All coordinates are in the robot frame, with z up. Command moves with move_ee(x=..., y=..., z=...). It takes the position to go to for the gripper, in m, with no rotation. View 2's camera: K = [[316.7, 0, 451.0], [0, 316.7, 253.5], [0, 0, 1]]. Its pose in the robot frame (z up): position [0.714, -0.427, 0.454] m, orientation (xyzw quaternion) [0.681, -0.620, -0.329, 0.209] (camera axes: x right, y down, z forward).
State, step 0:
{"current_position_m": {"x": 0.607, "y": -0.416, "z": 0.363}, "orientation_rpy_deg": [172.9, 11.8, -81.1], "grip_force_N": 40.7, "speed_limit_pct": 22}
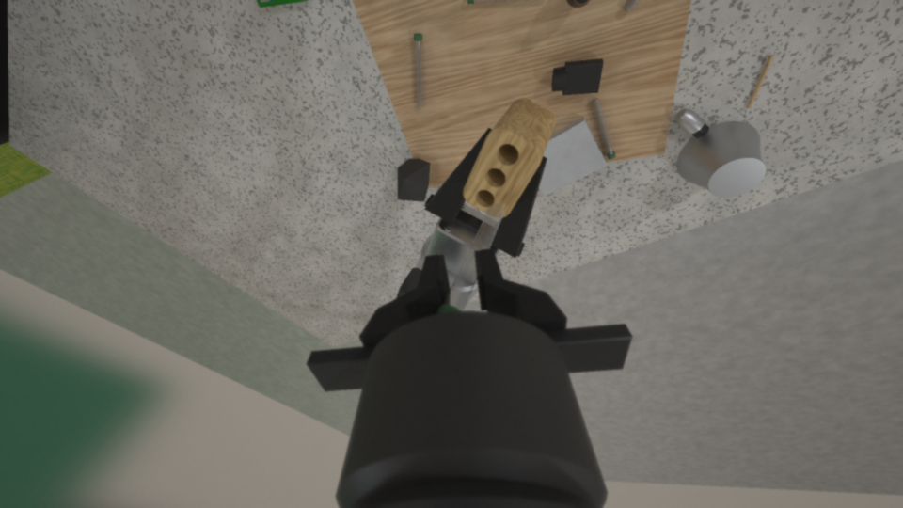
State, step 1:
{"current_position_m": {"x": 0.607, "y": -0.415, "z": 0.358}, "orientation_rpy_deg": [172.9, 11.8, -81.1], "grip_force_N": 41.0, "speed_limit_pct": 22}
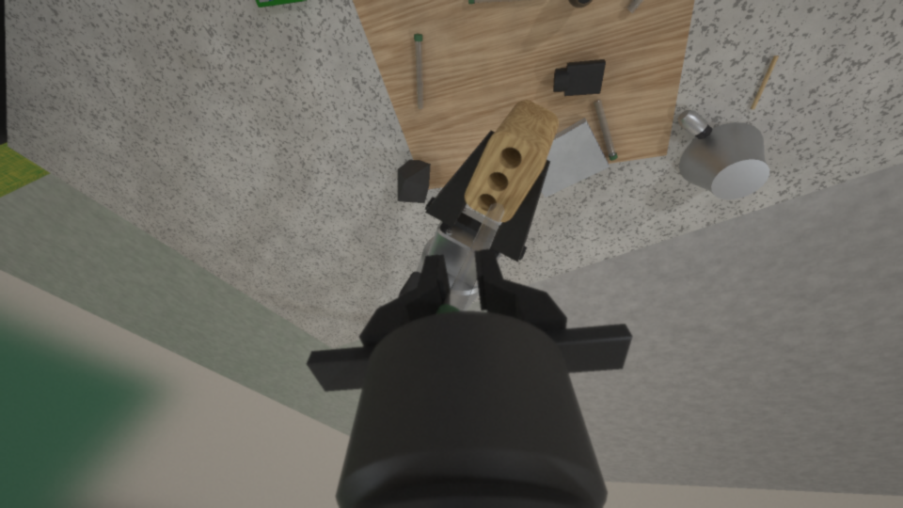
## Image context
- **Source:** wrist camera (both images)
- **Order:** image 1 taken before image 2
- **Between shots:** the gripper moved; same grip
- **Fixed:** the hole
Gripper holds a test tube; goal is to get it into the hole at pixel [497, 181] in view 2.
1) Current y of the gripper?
-0.415

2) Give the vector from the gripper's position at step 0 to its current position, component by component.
{"x": 0.000, "y": 0.001, "z": -0.005}

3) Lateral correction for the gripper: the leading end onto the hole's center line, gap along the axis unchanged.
move_ee(x=0.621, y=-0.412, z=0.357)
